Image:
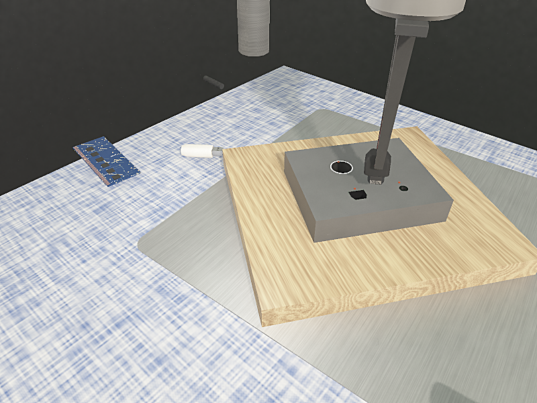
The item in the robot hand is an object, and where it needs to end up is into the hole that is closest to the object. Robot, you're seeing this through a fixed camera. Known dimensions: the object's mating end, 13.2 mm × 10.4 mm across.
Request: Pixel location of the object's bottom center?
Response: (375, 180)
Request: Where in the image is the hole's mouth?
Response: (358, 194)
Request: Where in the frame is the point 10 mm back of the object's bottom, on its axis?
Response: (376, 170)
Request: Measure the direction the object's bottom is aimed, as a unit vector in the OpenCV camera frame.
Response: [0.08, 0.76, 0.64]
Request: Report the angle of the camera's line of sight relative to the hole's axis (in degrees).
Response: 52°
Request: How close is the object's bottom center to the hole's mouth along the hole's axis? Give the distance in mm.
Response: 14 mm
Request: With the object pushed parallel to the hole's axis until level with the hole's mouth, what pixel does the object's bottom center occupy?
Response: (372, 193)
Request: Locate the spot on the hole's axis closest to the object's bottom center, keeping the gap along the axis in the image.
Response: (360, 181)
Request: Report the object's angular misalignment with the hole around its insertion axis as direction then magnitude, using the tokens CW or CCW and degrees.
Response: CW 27
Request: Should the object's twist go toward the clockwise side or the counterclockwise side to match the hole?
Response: counterclockwise
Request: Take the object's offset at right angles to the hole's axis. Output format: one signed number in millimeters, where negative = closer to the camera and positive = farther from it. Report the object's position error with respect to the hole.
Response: 5
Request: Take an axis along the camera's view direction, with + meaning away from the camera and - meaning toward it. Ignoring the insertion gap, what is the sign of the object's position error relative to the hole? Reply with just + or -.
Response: +
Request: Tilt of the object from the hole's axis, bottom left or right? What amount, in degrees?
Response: right, 4°
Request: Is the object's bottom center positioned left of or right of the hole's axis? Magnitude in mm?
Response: right, 11 mm
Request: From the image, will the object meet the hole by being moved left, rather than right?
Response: Yes
